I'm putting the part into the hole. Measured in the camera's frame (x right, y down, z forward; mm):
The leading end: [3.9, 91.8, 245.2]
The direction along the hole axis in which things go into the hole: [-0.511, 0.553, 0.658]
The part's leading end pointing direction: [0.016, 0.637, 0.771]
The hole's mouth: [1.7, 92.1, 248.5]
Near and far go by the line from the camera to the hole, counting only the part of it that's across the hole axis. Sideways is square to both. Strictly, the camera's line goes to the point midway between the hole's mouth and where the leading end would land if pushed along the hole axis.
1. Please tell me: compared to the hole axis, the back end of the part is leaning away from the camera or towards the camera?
towards
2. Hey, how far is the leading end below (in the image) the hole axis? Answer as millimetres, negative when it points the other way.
1.9
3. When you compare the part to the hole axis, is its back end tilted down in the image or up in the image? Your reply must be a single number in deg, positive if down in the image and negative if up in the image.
-17
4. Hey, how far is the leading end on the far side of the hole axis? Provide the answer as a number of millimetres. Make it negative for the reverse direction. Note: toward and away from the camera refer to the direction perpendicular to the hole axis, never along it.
-0.7
